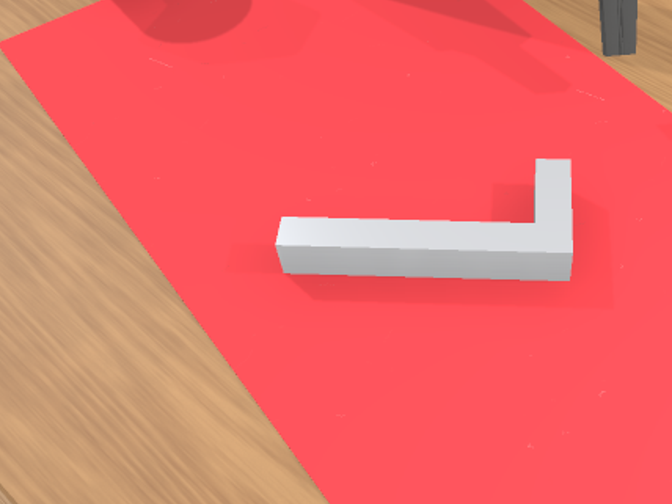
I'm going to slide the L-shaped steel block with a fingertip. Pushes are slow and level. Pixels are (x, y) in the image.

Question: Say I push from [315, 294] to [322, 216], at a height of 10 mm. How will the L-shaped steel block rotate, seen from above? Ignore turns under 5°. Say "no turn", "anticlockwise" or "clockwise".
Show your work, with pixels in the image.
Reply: In the image, it goes mostly up.
The center of mass is at [456, 238].
The push's line passes left of the center of mass.
Pushing up, left of the center of mass, turns it clockwise.
Answer: clockwise
